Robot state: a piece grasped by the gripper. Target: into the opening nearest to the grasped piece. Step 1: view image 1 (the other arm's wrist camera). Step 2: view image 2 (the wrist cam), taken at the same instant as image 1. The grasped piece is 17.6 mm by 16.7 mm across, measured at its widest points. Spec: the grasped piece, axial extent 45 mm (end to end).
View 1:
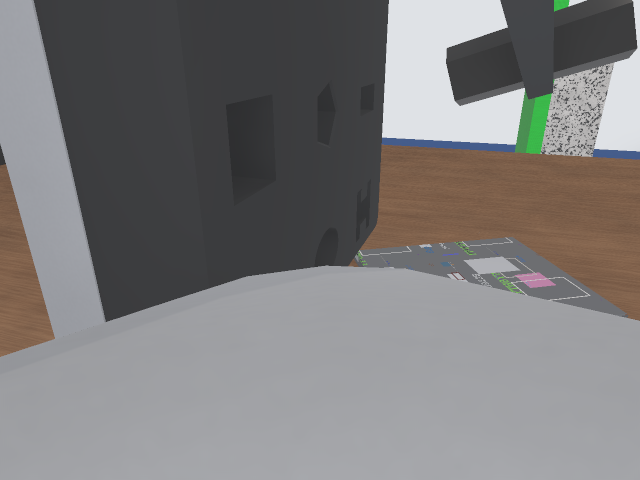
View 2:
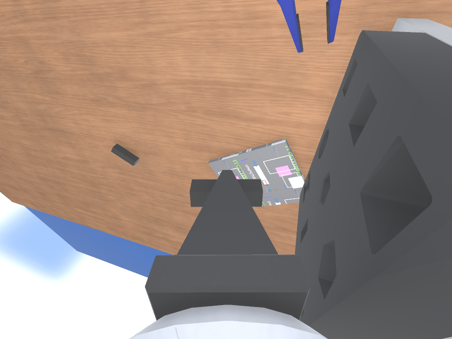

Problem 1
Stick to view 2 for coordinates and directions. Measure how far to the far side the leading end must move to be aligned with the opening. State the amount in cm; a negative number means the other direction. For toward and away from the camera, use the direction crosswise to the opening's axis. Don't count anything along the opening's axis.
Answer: 0.51
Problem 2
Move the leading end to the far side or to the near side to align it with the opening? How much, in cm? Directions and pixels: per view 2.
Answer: Far side, 0.51 cm
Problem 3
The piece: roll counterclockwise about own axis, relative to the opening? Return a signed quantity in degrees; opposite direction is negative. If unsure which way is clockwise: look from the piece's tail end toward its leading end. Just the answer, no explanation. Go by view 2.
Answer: 3
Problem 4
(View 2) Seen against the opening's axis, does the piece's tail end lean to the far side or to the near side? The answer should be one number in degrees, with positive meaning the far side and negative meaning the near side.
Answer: -13
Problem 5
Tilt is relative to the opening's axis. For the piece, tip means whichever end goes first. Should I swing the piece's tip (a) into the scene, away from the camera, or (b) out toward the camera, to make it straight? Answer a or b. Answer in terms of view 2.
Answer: b
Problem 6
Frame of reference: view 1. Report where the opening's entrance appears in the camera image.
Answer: (327, 116)
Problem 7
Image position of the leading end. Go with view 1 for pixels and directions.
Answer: (452, 78)
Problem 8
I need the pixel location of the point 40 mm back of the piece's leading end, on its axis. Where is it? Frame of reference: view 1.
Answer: (607, 30)
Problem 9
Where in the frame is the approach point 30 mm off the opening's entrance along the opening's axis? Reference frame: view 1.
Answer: (419, 121)
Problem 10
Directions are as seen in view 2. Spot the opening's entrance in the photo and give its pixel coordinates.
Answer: (324, 188)
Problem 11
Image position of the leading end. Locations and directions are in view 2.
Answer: (260, 193)
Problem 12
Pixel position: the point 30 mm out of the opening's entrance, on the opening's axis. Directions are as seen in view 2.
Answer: (276, 178)
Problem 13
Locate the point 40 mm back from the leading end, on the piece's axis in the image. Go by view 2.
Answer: (199, 193)
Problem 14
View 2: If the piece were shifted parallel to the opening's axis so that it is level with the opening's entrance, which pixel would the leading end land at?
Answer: (322, 208)
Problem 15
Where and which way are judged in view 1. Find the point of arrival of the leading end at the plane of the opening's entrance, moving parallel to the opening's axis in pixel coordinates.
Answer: (332, 76)
